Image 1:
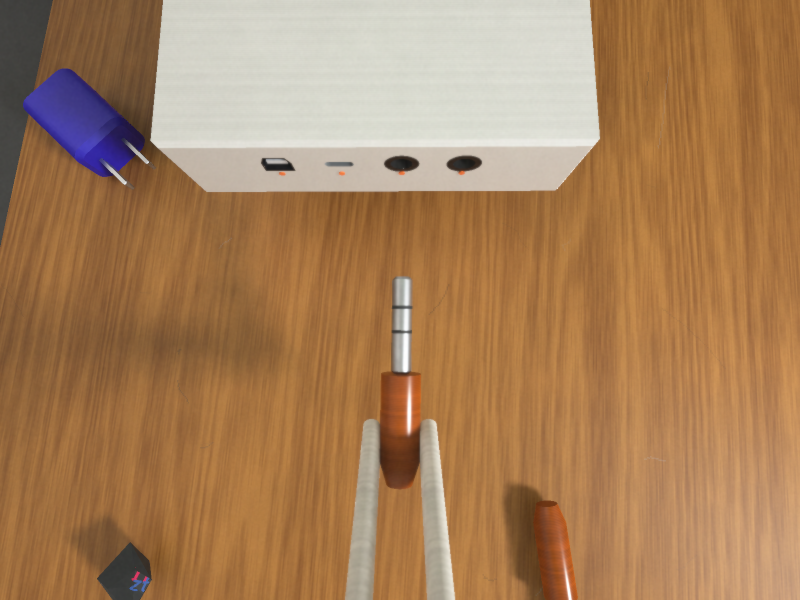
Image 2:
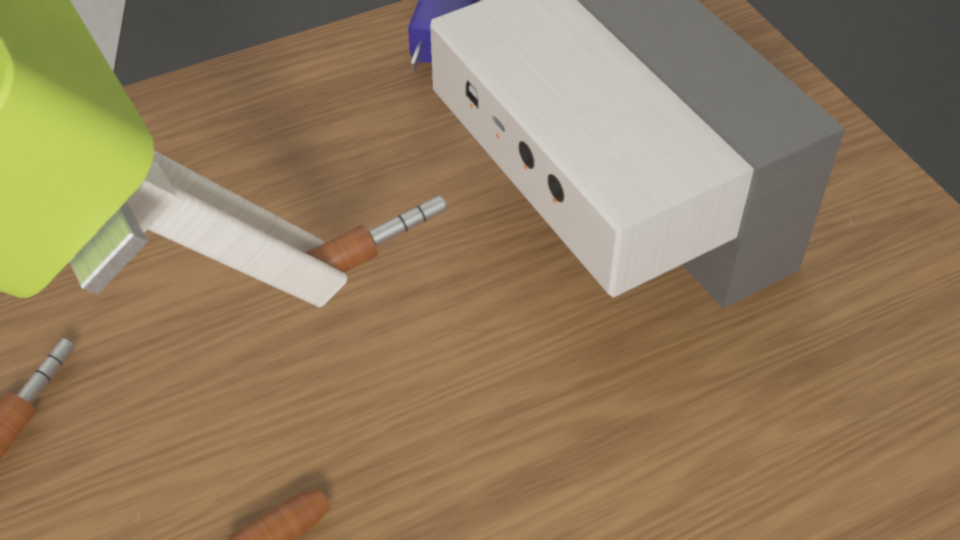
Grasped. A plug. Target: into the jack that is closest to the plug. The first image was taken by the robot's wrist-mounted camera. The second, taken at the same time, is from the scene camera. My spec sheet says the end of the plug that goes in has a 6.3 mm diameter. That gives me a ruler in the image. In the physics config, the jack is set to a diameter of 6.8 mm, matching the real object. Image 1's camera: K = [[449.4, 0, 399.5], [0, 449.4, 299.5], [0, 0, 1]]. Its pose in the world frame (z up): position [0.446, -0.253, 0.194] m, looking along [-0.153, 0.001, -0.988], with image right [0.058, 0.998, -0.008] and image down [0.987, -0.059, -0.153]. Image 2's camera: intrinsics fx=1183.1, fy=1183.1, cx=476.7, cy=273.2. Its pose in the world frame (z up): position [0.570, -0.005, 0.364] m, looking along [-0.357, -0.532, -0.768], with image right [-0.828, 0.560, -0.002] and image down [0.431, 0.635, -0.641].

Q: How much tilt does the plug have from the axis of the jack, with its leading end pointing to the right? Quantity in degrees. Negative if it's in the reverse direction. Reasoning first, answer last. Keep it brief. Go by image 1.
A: Leading end at [402, 276]
50 mm back along its center line: [400, 439]
If it were straight, that would be at [402, 443]
The difference has a component of 2.8 px to the left
At about 3.32 px/mm, that's 2.8 / 3.32 = 0.8 mm
Its back end leans asin(0.8 / 50) = 1° that way, so its leading end points to the right
Answer: 1

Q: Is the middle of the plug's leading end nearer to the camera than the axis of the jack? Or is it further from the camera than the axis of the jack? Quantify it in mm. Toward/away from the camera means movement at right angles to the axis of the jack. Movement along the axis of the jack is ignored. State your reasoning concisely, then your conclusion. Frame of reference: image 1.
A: Image 1: leading end at [402, 276], jack at [401, 163]
Image 2: leading end at [444, 202], jack at [526, 155]
Let g be the gap along the axis, d the offset away from image 1's camera, and s the offset to the right in image 1
s ≈ 0.2 mm
In image 1 it looks 33.7 mm out along the axis: 0.9 g + 0.43 d = 33.7
In image 2 it looks 4.0 mm across the axis (down is positive): 0.64 d + 0.76 s = 4.0
Solving: g = 34.6 mm, d = 6.0 mm
Answer: 6.0 mm further

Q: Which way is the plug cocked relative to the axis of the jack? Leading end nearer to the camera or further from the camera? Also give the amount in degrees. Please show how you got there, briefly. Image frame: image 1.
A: Leading end at [402, 276]
50 mm back along its center line: [400, 439]
If it were straight, that would be at [402, 443]
The difference has a component of 3.1 px further from the camera
At about 0.52 px/mm, that's 3.1 / 0.52 = 6.0 mm
Its back end leans asin(6.0 / 50) = 7° that way, so its leading end points nearer to the camera
Answer: 7° nearer

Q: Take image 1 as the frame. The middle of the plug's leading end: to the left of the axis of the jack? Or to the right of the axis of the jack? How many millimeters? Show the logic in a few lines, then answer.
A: Leading end at [402, 276], jack at [401, 163]
Gap along the axis ≈ 34.5 mm
Pushed straight in, it lands at [402, 172]
Its miss has a component of 0.7 px to the right
Scale that way ≈ 3.16 px/mm
Offset = 0.7 / 3.16 = 0.2 mm
Answer: 0.2 mm right
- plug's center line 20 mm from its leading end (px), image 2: [394, 227]
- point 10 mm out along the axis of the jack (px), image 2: [502, 165]
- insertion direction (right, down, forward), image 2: [0.86, -0.39, 0.33]
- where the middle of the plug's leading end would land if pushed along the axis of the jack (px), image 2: [526, 166]
